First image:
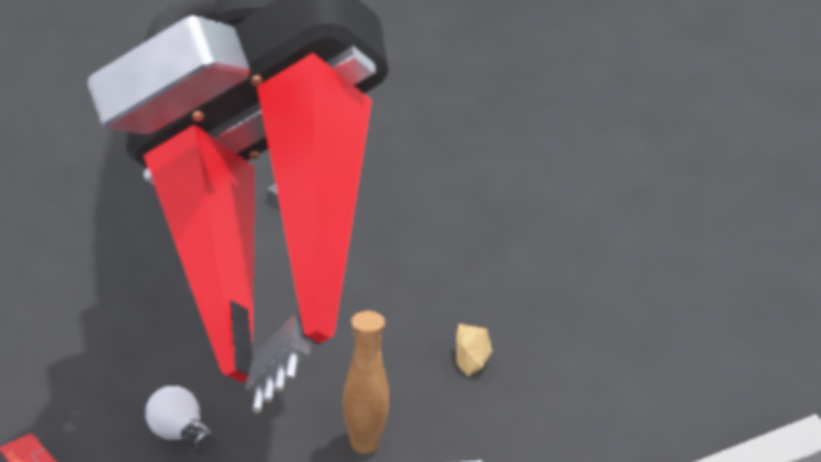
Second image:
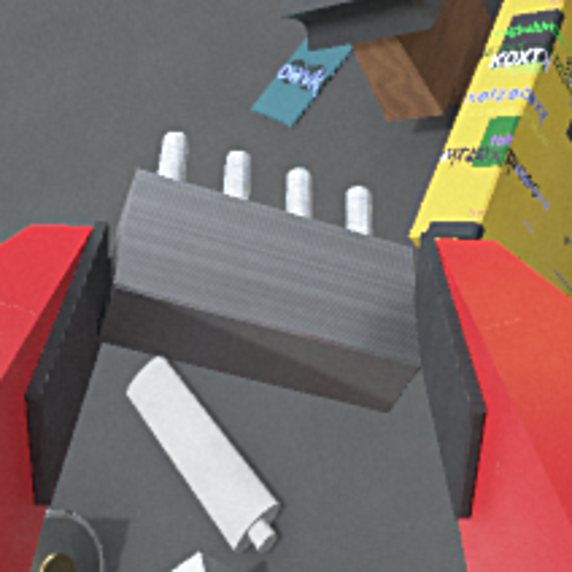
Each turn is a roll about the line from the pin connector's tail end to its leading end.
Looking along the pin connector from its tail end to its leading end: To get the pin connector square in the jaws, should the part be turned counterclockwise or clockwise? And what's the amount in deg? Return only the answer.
counterclockwise, 18°

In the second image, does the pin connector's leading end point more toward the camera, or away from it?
away

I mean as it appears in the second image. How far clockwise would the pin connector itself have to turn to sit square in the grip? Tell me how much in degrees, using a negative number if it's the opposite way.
-18

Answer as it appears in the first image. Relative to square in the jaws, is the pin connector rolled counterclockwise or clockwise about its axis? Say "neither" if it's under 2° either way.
counterclockwise

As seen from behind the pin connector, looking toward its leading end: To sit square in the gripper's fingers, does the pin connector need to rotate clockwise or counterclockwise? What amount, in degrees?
counterclockwise, 18°
